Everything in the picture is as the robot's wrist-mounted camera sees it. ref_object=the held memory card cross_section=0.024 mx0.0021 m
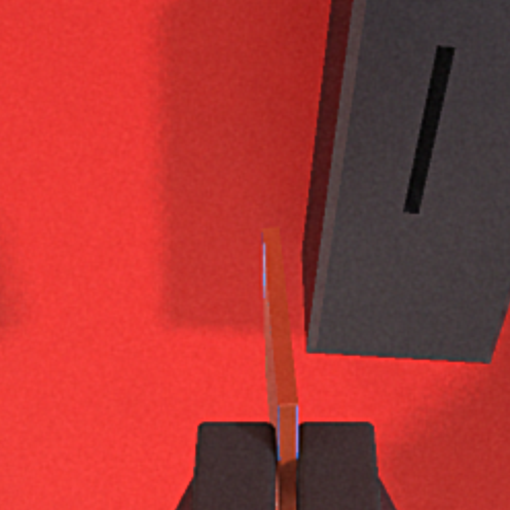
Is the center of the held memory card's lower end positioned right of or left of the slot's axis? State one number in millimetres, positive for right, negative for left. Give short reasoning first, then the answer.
Leading end at [271, 305], slot at [427, 135]
Gap along the axis ≈ 21.7 mm
Pushed straight in, it lands at [271, 215]
Its miss has a component of 163.9 px left
Scale that way ≈ 6.99 px/mm
Offset = 163.9 / 6.99 = 23.4 mm
So: -23.4

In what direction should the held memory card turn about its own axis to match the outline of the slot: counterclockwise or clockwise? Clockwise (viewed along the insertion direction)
clockwise

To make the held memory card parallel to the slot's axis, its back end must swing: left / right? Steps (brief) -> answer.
Leading end at [271, 305]
30 mm back along its center line: [286, 470]
If it were straight, that would be at [273, 470]
The difference has a component of 13.1 px right
At about 8.82 px/mm, that's 13.1 / 8.82 = 1.5 mm
Its back end leans asin(1.5 / 30) = 3° that way, so its leading end points left
So: left

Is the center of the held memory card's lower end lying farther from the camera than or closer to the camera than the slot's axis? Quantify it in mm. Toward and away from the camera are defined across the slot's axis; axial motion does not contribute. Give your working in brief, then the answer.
Leading end at [271, 305], slot at [427, 135]
Gap along the axis ≈ 21.7 mm
Pushed straight in, it lands at [271, 215]
Its miss has a component of 56.2 px farther from the camera
Scale that way ≈ 6.34 px/mm
Offset = 56.2 / 6.34 = 8.9 mm
So: 8.9 mm farther
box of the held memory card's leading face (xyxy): [262, 226, 280, 373]
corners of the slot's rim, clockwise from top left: [437, 45], [455, 47], [418, 214], [402, 212]
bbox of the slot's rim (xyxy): [402, 45, 455, 214]
